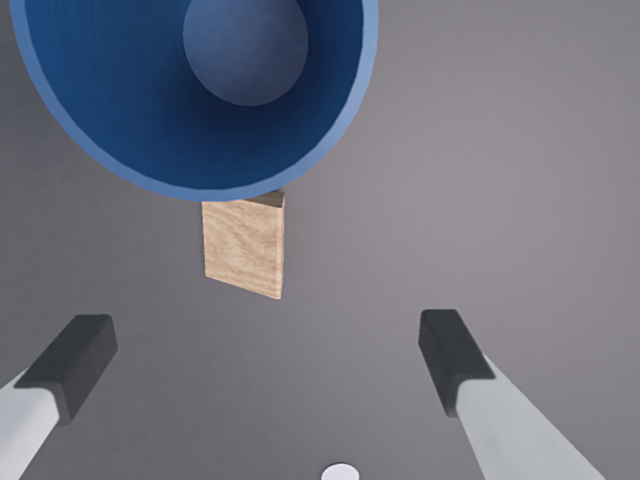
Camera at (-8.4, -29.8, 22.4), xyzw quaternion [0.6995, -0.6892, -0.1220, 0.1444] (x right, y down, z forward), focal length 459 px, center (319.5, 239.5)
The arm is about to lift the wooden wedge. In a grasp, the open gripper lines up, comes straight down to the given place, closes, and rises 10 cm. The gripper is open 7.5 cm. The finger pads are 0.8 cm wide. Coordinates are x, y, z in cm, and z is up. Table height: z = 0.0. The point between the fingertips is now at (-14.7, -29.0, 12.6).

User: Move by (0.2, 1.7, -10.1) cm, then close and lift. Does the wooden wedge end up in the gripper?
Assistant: No
